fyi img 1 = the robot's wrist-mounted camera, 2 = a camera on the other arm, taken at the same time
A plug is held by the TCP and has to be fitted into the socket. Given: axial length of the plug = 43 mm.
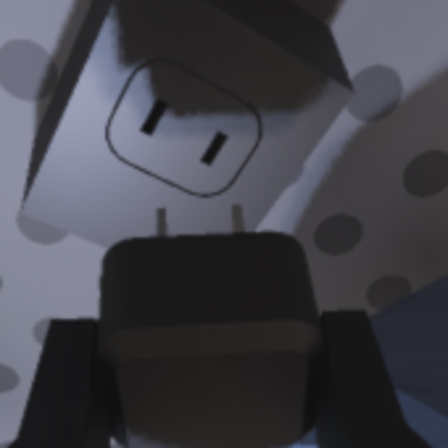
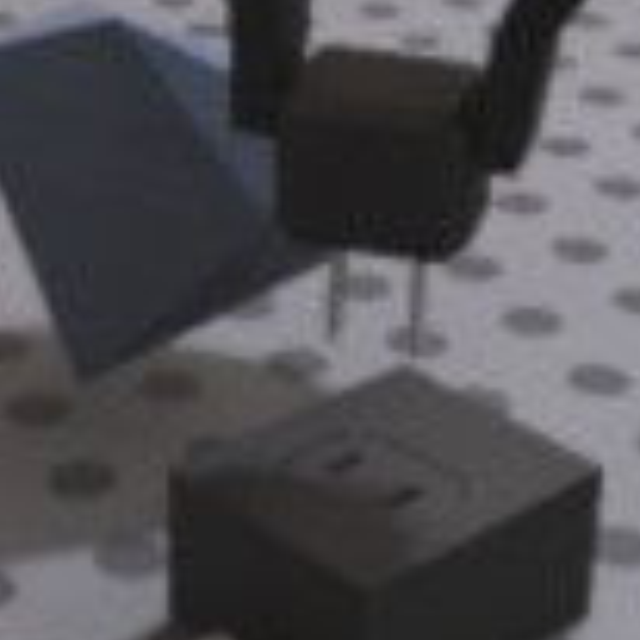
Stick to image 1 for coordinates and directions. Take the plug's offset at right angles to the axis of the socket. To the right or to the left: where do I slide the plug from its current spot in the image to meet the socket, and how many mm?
To the left, 1 mm
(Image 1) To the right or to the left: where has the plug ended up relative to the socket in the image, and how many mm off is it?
To the right, 1 mm
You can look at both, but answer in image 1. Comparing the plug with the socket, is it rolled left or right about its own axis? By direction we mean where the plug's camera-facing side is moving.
Left
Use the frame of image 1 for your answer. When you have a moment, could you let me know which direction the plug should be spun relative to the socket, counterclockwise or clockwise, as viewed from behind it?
Clockwise
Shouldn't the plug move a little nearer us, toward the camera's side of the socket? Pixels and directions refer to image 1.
Yes
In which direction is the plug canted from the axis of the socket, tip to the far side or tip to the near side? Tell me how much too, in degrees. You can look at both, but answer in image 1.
0 degrees
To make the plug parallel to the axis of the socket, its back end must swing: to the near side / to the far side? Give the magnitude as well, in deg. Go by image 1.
0 degrees
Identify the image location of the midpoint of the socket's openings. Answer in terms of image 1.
[184, 133]
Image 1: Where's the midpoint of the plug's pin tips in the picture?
[199, 220]
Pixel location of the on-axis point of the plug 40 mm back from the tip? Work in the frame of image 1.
[213, 393]
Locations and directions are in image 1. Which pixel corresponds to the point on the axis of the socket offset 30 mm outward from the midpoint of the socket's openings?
[191, 230]
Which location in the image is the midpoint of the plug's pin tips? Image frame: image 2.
[375, 339]
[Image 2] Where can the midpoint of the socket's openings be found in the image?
[373, 479]
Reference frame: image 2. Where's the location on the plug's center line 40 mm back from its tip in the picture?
[388, 92]
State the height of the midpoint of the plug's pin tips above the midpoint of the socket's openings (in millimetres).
22 mm
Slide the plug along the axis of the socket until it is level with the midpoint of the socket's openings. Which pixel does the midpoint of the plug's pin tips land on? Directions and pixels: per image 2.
[369, 466]
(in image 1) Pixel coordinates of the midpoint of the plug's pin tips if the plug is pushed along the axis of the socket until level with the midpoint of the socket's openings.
[193, 151]
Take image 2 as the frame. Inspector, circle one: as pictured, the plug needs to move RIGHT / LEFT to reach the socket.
Right
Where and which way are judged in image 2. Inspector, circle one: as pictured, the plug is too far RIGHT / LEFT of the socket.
Left
